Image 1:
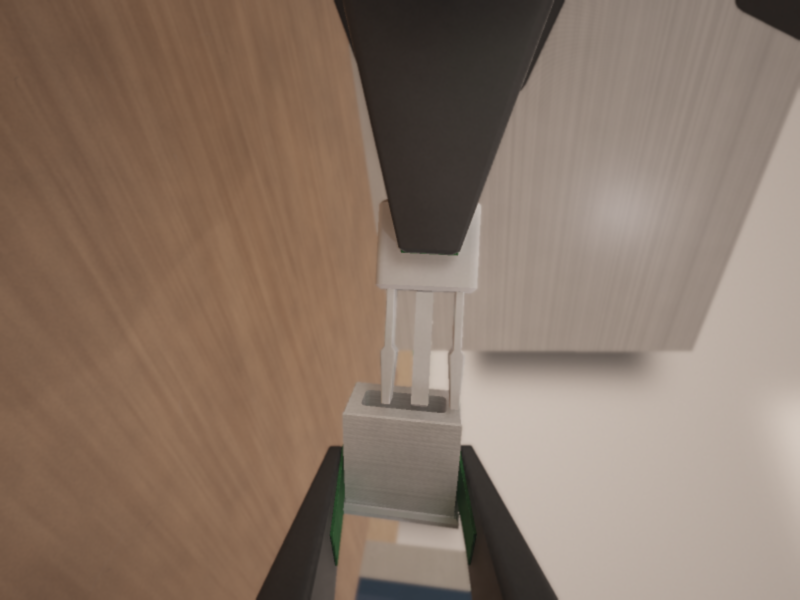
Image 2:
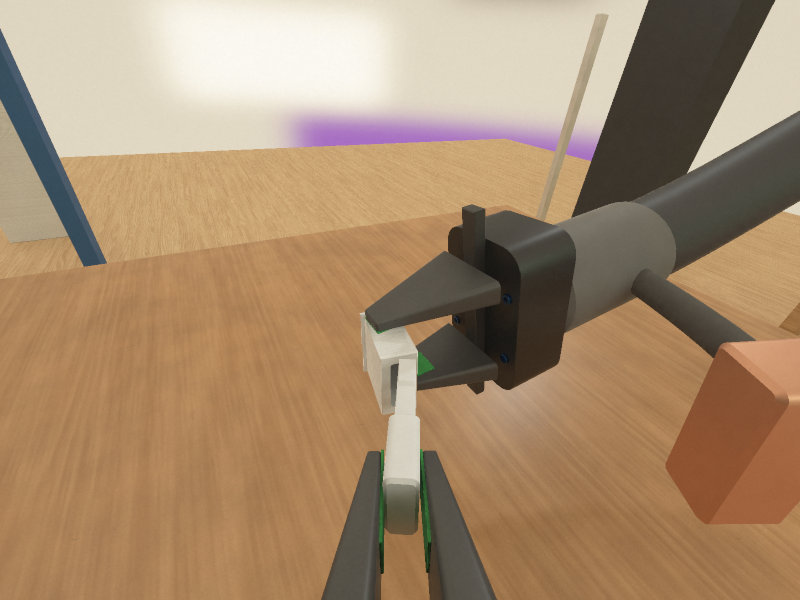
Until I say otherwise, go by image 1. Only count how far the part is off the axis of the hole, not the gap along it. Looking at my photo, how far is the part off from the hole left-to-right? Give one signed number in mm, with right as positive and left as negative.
+4.1 mm
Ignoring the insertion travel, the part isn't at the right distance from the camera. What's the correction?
Move it farther from the camera.
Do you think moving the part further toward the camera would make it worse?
Yes
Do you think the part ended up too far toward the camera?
Yes
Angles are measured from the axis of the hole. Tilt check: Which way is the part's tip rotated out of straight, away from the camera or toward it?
The tip is rotated 20° toward the camera.
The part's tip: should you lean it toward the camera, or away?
away
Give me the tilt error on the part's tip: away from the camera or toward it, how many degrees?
Toward the camera, 20°
